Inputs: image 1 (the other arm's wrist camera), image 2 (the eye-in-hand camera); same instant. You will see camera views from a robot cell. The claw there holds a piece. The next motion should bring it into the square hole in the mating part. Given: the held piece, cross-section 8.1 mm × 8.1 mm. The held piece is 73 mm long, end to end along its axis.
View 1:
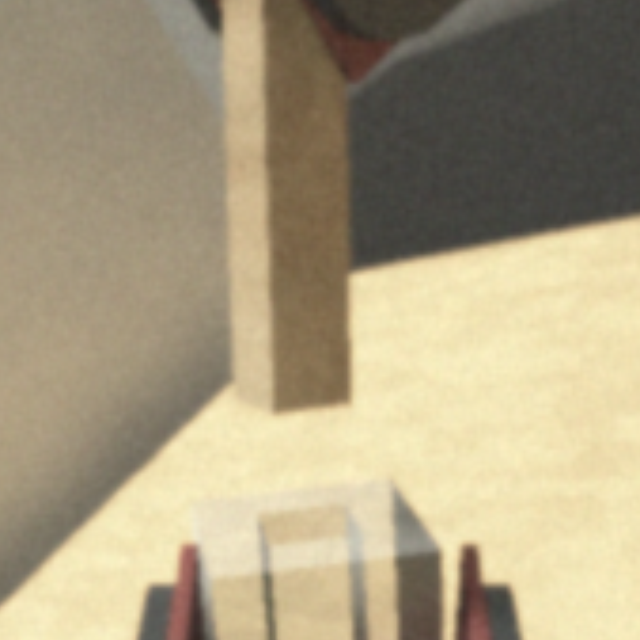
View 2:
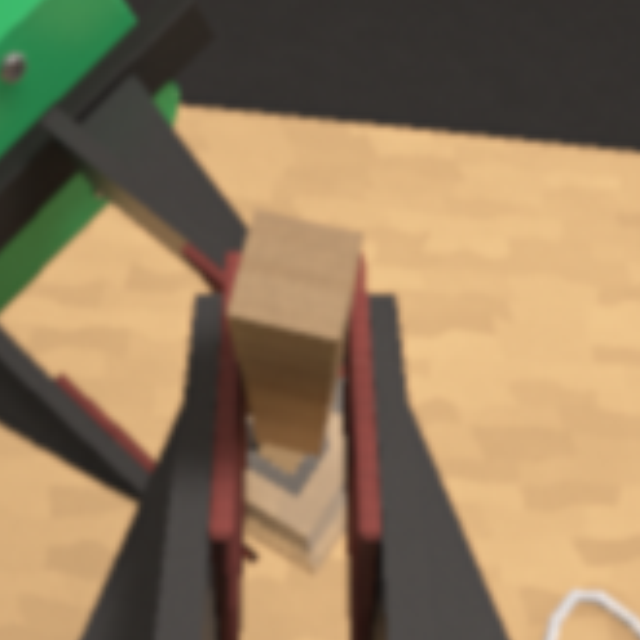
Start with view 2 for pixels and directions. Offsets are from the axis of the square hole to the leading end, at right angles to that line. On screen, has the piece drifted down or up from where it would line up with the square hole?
Down
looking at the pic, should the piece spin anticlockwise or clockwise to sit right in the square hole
clockwise
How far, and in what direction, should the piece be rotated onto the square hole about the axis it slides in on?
18.7 degrees clockwise
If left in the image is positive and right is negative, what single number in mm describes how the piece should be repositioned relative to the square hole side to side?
+2.2 mm
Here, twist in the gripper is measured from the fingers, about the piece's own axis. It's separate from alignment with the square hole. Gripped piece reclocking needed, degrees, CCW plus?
+13.5°
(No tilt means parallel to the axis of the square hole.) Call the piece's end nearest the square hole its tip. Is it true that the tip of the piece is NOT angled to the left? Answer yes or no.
no
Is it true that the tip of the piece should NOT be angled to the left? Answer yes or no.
yes
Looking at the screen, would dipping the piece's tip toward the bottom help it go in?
Yes
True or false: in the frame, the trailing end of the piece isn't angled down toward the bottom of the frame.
False
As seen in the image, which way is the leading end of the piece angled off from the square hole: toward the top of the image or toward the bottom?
top
